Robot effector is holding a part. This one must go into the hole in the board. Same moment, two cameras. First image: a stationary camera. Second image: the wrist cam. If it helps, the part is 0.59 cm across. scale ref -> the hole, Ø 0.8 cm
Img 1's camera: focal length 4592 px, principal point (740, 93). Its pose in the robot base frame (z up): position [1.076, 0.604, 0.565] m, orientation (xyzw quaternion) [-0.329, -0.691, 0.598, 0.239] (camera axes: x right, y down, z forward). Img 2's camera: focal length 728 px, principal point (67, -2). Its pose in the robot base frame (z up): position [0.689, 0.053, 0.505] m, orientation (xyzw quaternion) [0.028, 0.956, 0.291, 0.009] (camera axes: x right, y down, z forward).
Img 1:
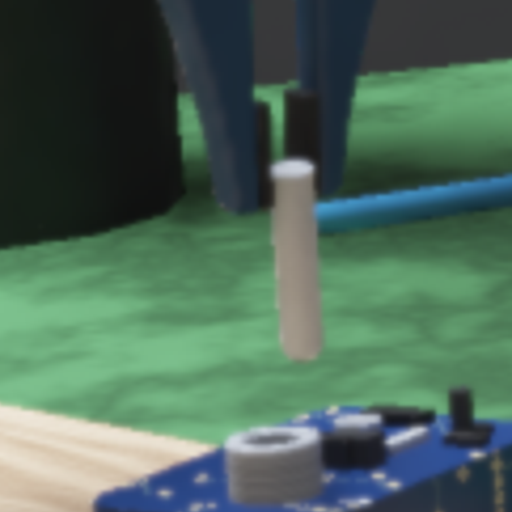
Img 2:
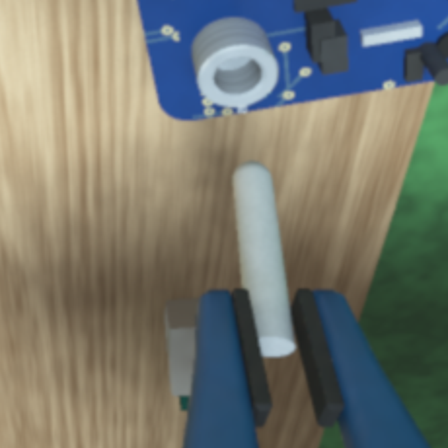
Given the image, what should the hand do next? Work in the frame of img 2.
Swing the part's rear end 8° right and 6° toward the camera, pivoting on its tip. Shift the part 2 mm right and 7 mm toward the camera. Then slide it straight in.
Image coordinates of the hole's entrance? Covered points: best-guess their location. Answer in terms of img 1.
(272, 437)
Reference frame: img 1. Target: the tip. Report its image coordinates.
(303, 360)
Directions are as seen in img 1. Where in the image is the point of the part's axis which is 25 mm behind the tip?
(292, 190)
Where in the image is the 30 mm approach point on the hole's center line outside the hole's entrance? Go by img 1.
(254, 226)
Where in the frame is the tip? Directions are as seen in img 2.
(250, 164)
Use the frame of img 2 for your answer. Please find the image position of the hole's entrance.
(238, 78)
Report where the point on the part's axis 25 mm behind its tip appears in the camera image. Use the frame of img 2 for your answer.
(268, 323)
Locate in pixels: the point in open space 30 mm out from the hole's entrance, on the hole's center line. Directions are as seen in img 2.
(283, 227)
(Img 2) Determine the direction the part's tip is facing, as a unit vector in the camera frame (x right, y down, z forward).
[0.09, -0.67, 0.74]
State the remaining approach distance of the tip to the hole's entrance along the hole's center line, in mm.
12 mm
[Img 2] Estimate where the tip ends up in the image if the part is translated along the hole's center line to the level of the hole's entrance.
(236, 112)
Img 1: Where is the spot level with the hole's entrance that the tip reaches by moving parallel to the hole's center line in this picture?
(310, 443)
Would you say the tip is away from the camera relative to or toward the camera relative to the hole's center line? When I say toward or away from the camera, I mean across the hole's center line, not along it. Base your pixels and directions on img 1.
toward
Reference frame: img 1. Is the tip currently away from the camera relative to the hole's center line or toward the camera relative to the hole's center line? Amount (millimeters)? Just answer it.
toward, 6 mm
